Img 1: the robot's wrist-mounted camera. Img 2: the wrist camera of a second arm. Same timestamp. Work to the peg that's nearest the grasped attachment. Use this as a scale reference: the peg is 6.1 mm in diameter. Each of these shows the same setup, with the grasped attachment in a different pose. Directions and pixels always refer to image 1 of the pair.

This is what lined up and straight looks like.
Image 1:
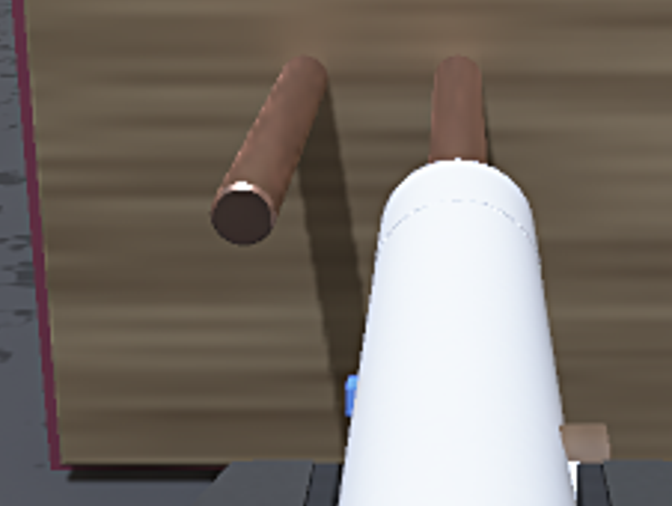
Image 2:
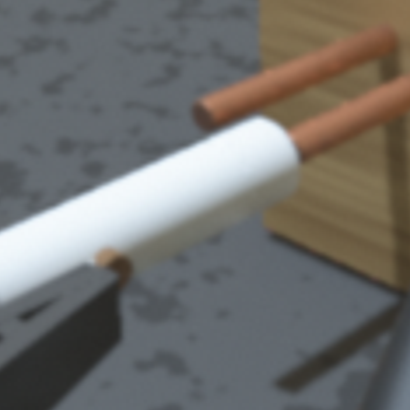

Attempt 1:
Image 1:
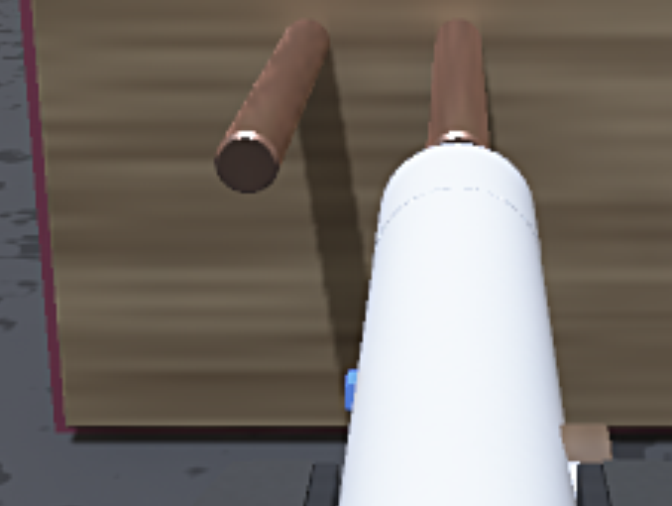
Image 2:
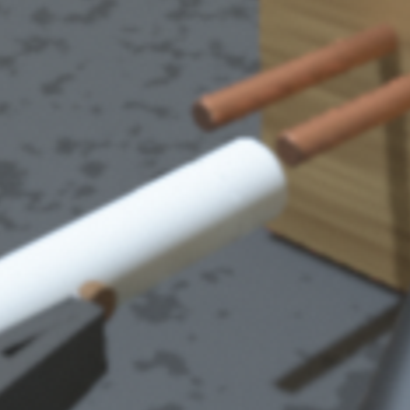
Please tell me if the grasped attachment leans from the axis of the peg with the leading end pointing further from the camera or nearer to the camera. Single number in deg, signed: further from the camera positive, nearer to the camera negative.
-2

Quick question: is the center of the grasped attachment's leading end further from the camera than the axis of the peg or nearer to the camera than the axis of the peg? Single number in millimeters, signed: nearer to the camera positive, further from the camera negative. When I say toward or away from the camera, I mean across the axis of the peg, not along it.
-2.4

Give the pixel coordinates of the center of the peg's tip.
x=458, y=164

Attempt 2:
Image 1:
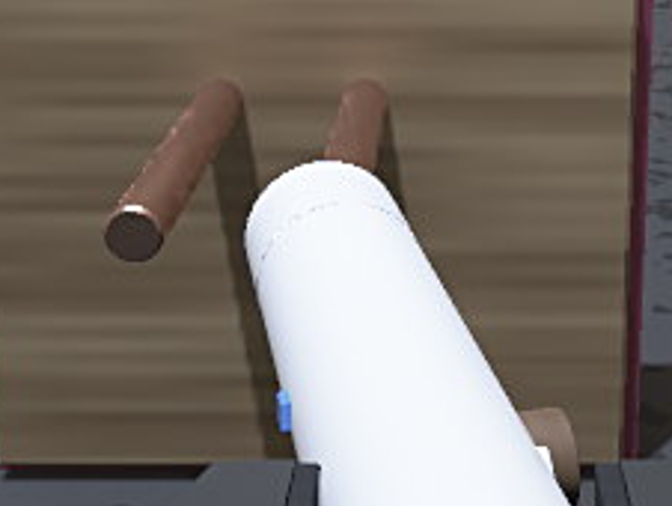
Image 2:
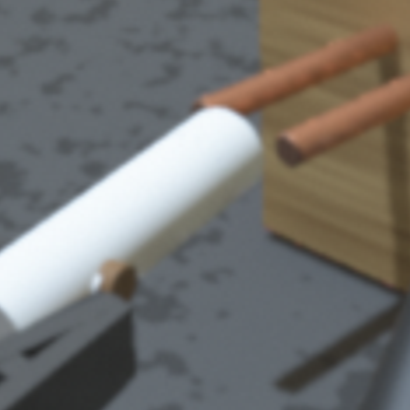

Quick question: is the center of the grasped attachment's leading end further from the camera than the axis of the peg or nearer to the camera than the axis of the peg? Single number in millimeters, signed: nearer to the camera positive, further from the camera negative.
+5.8

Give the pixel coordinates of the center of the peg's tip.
x=330, y=235

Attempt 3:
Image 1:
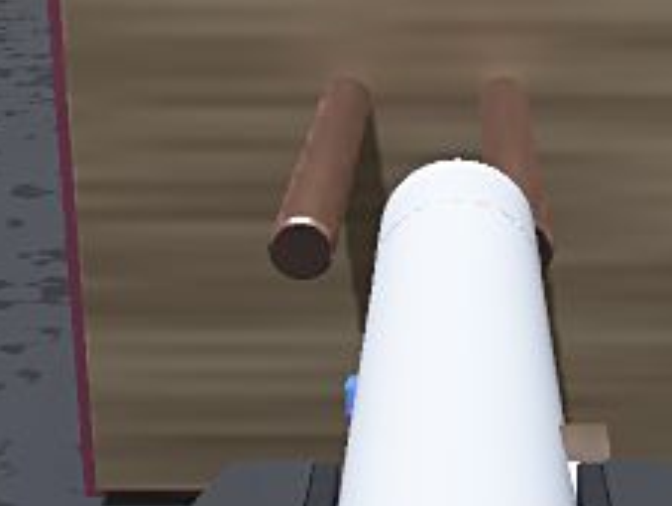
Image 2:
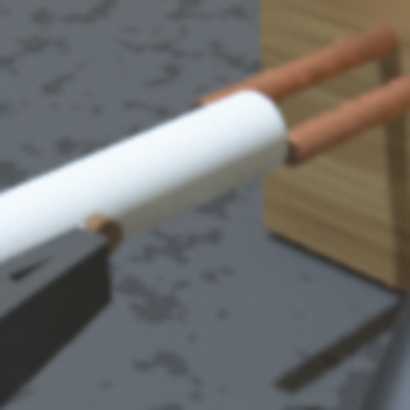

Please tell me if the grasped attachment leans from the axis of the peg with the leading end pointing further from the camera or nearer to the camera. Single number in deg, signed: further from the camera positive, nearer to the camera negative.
0

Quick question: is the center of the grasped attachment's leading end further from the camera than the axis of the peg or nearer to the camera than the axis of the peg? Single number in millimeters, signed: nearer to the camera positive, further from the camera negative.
+2.4

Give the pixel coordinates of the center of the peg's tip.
x=521, y=250
